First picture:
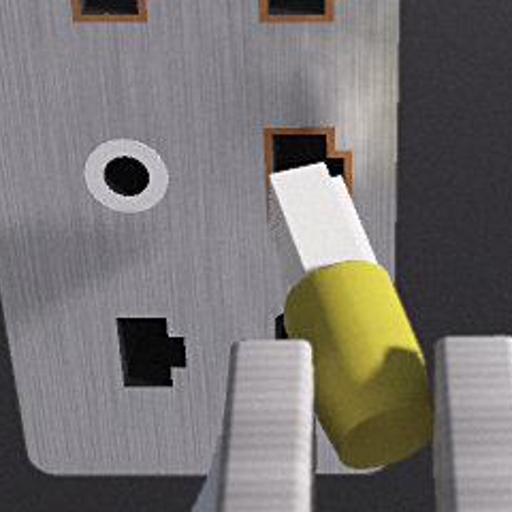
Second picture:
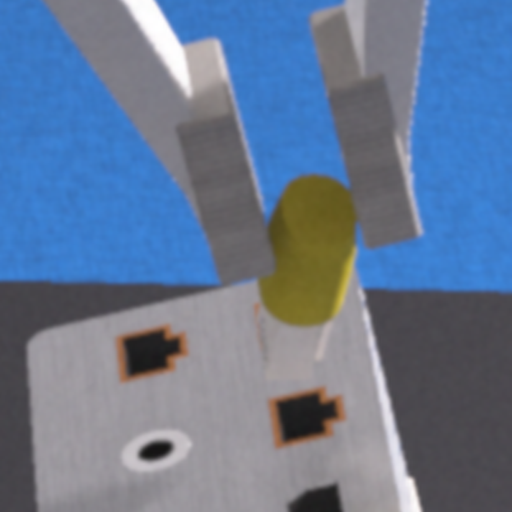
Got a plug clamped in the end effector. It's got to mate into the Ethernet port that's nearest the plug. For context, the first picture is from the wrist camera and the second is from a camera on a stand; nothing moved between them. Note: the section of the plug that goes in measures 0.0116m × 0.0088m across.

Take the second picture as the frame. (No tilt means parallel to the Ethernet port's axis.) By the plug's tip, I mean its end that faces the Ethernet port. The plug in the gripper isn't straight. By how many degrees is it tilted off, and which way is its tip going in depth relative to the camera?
24.6°, tip away from the camera
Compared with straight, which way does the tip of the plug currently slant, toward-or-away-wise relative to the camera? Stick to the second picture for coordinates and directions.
Away from the camera
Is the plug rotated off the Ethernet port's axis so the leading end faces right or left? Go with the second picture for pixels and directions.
left
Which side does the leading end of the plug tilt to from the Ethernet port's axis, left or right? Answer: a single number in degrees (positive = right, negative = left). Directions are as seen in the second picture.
-17.2
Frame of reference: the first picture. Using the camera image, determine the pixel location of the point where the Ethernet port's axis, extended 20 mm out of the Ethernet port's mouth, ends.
[294, 258]
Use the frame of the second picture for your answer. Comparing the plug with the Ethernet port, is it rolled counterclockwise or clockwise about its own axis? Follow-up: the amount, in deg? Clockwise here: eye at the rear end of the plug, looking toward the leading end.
1.2 degrees counterclockwise
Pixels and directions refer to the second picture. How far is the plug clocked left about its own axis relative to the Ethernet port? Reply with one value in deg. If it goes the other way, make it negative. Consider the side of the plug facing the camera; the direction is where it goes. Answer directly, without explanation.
-1.2
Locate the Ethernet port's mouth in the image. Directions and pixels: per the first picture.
[300, 176]
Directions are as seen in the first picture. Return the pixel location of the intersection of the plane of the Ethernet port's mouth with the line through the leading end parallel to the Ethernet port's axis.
[298, 156]
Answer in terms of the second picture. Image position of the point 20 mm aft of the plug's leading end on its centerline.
[304, 267]
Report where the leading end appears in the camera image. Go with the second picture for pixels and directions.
[282, 348]
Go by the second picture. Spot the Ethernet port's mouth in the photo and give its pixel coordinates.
[300, 417]
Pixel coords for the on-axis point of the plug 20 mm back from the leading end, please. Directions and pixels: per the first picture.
[348, 333]
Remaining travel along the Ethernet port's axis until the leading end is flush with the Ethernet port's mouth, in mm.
10.7 mm
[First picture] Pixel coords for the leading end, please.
[295, 197]
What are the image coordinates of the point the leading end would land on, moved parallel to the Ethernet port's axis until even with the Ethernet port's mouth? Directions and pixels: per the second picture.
[298, 407]
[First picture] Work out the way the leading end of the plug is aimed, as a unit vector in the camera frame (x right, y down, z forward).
[-0.32, -0.78, 0.53]
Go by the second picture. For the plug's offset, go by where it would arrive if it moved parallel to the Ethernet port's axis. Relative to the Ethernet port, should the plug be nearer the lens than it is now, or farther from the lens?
Nearer
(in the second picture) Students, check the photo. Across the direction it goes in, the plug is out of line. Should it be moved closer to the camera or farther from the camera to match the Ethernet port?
Closer
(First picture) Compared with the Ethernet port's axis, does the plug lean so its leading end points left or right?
left
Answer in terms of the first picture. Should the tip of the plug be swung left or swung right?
It should be swung right.
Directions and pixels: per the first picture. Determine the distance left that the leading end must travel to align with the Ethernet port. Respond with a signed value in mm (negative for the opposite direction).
-0.4
